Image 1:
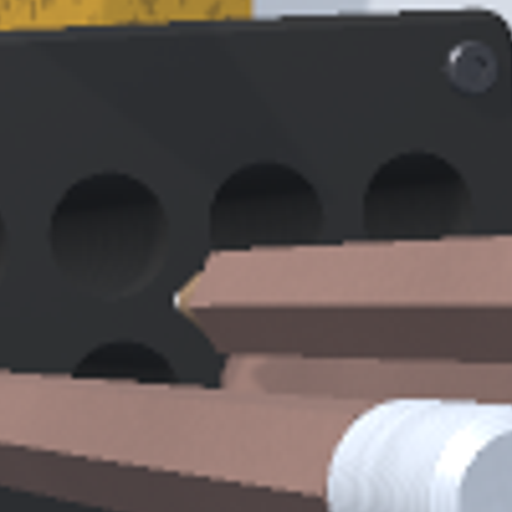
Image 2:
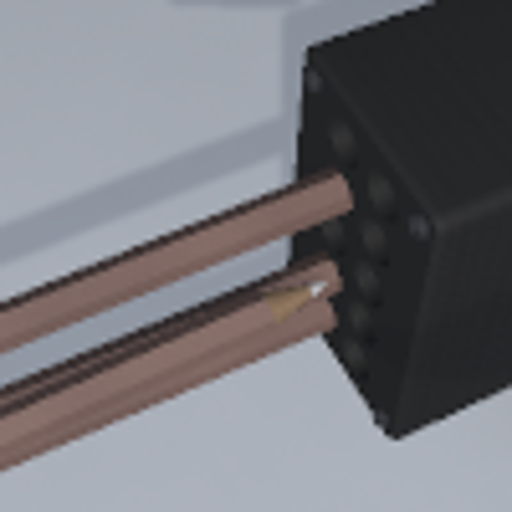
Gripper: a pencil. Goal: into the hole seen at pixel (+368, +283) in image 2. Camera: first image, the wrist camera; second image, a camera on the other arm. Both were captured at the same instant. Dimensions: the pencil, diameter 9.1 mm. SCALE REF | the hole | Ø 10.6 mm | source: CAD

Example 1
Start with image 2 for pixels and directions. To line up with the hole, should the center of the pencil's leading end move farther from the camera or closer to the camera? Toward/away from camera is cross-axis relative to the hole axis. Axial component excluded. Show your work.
Image 2: leading end at [324, 283], hole at [368, 283]
Image 1: leading end at [178, 301], hole at [110, 235]
Let g be the gap along the axis, d the offset away from image 2's camera, and s the offset downward in image 2
s ≈ -3.5 mm
In image 2 it looks 8.2 mm out along the axis: 0.94 g + 0.35 d = 8.2
In image 1 it looks 5.1 mm out along the axis: 0.3 g + 0.83 d + 0.47 s = 5.1
Solving: g = 6.6 mm, d = 5.7 mm
=> closer
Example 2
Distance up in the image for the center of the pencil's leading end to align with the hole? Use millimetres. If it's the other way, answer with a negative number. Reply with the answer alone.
-3.5
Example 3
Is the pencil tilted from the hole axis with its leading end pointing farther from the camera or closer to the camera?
closer
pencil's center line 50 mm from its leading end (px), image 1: [462, 299]
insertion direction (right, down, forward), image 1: [-0.48, 0.00, 0.88]
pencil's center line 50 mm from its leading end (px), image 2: [99, 386]
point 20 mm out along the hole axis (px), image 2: [280, 321]
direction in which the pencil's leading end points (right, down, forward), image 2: [0.90, -0.41, 0.17]
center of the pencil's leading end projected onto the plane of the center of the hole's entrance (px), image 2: [352, 272]
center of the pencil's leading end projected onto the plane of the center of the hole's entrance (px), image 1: [153, 302]
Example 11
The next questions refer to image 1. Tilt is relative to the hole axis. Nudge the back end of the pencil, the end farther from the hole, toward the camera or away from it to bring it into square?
Toward the camera
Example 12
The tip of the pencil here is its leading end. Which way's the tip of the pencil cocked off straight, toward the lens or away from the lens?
Toward
